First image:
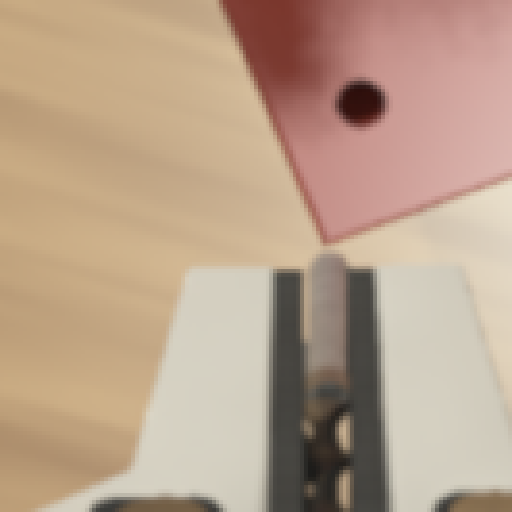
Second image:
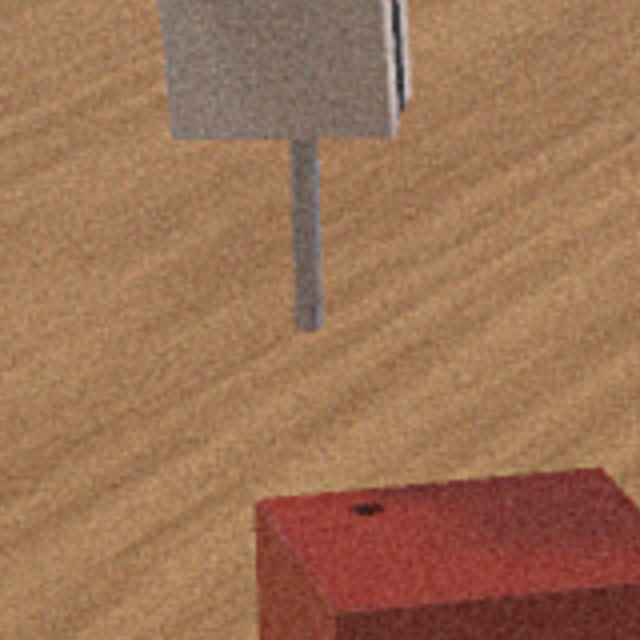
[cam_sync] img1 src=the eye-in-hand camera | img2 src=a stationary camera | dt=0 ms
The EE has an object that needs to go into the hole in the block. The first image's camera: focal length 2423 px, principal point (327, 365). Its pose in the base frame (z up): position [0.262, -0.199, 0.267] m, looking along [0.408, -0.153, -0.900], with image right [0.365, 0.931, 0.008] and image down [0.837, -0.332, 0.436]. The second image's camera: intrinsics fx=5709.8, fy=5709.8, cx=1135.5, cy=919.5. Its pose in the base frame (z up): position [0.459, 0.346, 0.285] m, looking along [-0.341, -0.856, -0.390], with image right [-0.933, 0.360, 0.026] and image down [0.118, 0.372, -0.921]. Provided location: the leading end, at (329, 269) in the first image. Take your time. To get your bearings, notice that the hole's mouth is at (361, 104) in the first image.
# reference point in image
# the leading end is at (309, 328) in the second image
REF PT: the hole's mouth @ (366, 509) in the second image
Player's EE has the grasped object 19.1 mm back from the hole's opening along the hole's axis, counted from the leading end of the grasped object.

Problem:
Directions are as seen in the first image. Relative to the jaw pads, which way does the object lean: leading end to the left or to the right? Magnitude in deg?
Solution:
1° right

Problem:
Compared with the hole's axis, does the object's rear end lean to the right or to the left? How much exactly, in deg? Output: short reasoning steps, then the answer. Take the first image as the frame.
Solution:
Leading end at (329, 269)
30 mm back along its center line: (328, 465)
If it were straight, that would be at (333, 465)
The difference has a component of 5.0 px to the left
At about 16.32 px/mm, that's 5.0 / 16.32 = 0.3 mm
Its rear end leans asin(0.3 / 30) = 1° that way, so its leading end points to the right
Answer: 1° left

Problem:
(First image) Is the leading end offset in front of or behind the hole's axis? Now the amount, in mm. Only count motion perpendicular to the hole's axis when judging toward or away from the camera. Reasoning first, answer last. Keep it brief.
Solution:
The first image: leading end at (329, 269), hole at (361, 104)
The second image: leading end at (309, 328), hole at (366, 509)
Let g be the gap along the axis, d the offset away from the first image's camera, and s the offset to the right in the first image
s ≈ -2.9 mm
In the first image it looks 11.7 mm out along the axis: 0.34 g + 0.94 d + 0.02 s = 11.7
In the second image it looks 19.1 mm out along the axis: 0.95 g + 0.03 d - 0.32 s = 19.1
Solving: g = 18.9 mm, d = 5.7 mm
Answer: 5.7 mm behind

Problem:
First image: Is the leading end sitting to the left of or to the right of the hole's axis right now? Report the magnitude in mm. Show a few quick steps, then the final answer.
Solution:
Leading end at (329, 269), hole at (361, 104)
Gap along the axis ≈ 19.1 mm
Pushed straight in, it lands at (327, 173)
Its miss has a component of 36.6 px to the left
Scale that way ≈ 12.67 px/mm
Offset = 36.6 / 12.67 = 2.9 mm
Answer: 2.9 mm left
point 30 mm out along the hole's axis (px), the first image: (370, 255)
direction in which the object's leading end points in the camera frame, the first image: [0.00, -0.44, 0.90]
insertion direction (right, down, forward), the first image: [-0.01, -0.44, 0.90]
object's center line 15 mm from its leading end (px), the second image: (305, 189)
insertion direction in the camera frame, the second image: [-0.03, 0.92, 0.39]
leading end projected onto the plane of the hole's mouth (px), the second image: (315, 499)
